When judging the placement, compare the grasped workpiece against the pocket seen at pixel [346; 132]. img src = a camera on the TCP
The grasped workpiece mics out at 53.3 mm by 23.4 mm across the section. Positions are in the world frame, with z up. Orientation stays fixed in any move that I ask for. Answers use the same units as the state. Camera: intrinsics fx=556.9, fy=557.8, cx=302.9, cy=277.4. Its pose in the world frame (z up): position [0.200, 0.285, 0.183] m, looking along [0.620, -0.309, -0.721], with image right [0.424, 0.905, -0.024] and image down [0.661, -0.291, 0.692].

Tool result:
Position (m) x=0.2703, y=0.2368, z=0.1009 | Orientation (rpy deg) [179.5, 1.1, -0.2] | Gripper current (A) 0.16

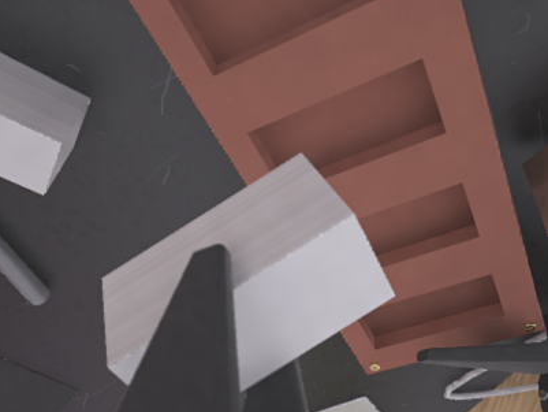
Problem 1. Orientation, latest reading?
[179.5, 1.1, -0.2]
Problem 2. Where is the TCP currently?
x=0.2703, y=0.2368, z=0.1009
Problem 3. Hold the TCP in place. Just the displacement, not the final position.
x=0.0000, y=0.0000, z=0.0000
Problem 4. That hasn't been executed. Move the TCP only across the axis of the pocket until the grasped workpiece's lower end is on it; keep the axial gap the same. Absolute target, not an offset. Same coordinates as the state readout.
x=0.2801, y=0.2651, z=0.1009
